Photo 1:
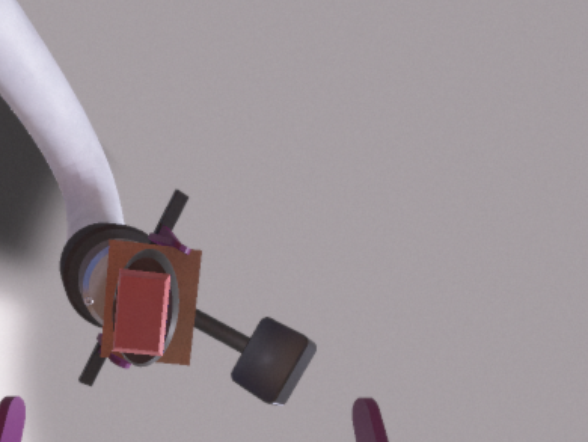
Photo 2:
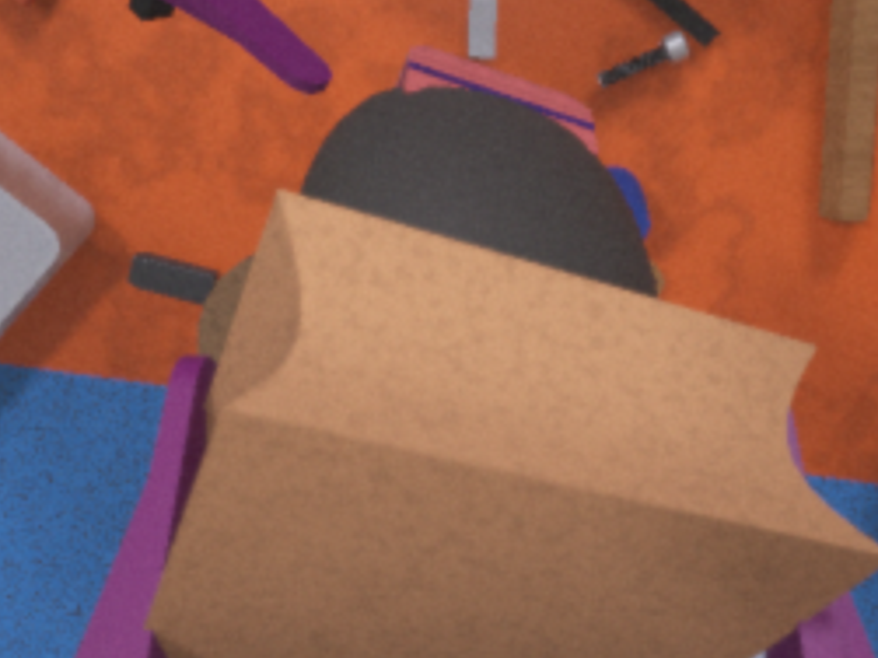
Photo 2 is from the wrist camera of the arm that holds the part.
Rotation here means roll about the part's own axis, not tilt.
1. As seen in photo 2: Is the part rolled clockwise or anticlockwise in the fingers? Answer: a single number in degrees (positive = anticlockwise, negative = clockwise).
-22

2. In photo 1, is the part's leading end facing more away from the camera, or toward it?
toward

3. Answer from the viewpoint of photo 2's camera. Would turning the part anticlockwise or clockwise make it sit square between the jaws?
anticlockwise
